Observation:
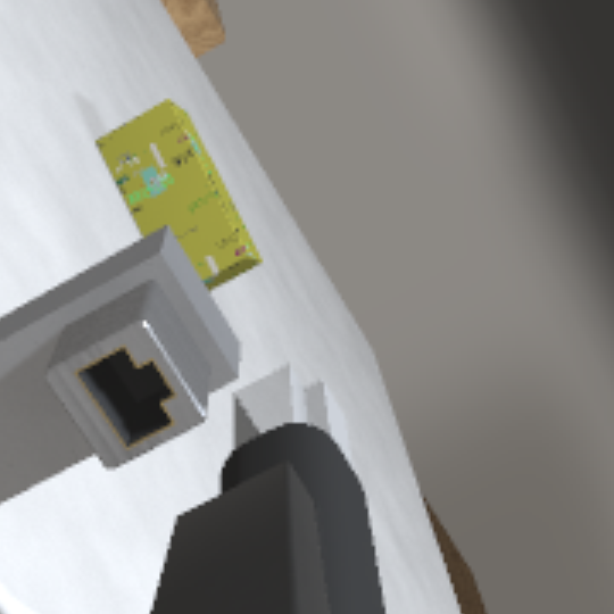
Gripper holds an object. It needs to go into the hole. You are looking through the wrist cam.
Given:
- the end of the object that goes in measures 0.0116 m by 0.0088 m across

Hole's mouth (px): (125, 398)
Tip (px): (288, 420)
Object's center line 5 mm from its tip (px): (289, 441)
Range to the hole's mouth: 17.3 cm
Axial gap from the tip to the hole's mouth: 2.97 cm
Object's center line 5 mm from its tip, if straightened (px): (289, 439)
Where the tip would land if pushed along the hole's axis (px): (284, 326)
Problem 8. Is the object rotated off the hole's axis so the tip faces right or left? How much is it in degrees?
1° left
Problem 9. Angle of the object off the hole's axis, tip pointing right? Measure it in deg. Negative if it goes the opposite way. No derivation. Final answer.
-1
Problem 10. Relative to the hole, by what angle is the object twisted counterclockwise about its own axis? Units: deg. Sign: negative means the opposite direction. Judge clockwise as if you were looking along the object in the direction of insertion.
0
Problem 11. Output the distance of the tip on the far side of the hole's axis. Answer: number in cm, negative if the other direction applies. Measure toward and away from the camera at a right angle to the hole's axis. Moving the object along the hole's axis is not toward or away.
-1.25
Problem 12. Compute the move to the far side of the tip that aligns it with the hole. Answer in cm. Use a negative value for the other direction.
1.25
